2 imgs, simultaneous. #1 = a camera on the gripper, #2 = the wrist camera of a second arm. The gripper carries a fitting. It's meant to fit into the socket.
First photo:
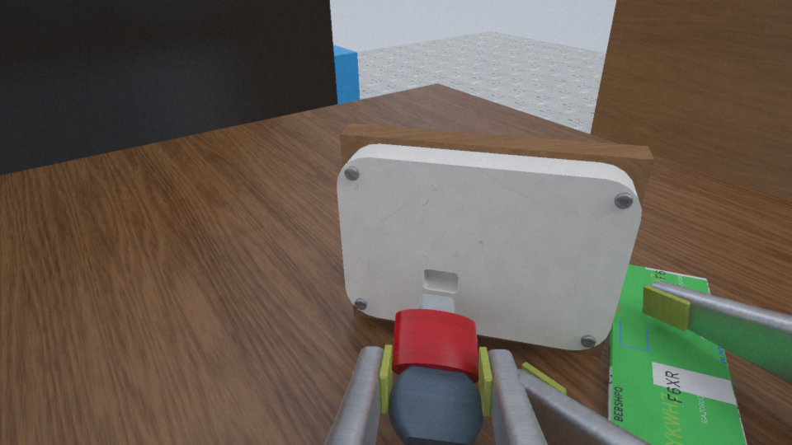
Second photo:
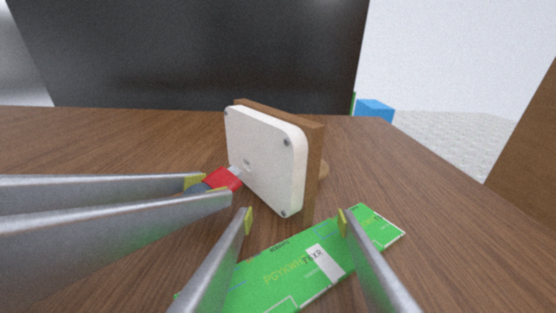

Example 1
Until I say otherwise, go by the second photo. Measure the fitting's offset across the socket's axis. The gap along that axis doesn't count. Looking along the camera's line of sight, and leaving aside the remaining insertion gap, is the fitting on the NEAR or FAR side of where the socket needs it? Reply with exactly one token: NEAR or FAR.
FAR

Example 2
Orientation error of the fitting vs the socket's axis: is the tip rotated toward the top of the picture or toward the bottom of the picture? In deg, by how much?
Up, 18°

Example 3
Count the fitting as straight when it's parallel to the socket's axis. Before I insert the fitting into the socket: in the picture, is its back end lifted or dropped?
Dropped

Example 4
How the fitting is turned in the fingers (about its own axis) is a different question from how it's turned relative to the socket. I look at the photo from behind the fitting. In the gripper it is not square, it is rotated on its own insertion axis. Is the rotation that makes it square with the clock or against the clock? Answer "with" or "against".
against

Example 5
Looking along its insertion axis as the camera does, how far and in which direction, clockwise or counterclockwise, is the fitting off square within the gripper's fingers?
It's 13° clockwise off square in the fingers.

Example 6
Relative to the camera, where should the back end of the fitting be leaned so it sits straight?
Away from the camera

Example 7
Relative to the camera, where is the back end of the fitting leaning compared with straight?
Toward the camera

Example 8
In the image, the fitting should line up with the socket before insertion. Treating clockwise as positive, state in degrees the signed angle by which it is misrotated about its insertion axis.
+13°
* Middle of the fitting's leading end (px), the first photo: [435, 301]
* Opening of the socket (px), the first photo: [440, 281]
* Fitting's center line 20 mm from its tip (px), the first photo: [435, 359]
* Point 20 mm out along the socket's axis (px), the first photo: [427, 322]
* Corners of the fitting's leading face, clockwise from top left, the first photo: [422, 293], [454, 297], [449, 310], [417, 305]
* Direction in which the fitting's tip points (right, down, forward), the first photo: [0.06, -0.70, 0.71]
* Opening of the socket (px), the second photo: [246, 164]
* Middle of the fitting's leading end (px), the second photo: [237, 170]
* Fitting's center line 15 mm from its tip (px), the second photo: [222, 182]
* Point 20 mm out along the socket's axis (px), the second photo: [222, 172]
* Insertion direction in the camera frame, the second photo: [0.79, -0.26, 0.56]
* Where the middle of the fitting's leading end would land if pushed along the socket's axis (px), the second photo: [246, 167]
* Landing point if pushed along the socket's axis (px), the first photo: [440, 287]

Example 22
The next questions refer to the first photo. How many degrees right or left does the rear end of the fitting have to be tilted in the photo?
14° left.

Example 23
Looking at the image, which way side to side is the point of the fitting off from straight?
Left
